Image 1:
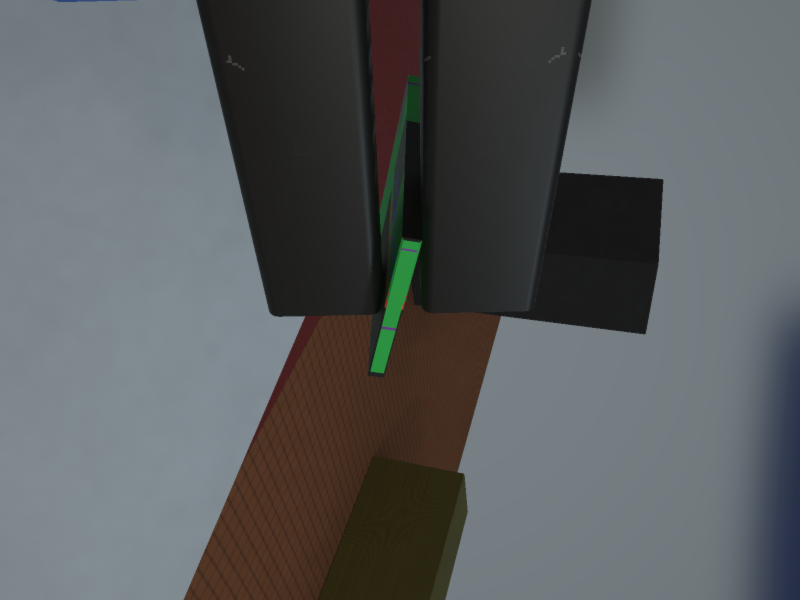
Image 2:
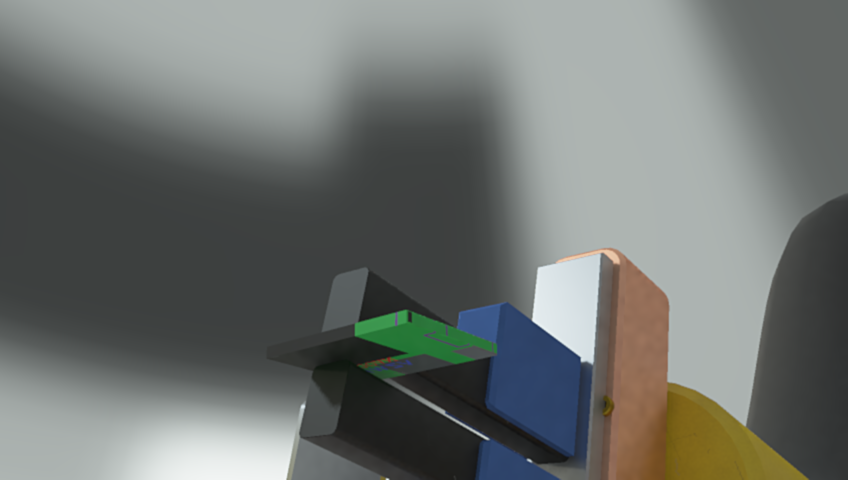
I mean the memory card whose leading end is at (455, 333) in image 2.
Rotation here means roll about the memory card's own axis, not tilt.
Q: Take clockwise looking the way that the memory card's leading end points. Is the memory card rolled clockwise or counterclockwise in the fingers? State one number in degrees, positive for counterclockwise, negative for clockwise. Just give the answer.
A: -11
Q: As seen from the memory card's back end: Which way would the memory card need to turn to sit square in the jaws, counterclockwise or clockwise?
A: Counterclockwise
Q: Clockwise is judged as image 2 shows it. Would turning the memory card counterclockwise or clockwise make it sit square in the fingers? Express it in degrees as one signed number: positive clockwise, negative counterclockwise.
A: 11
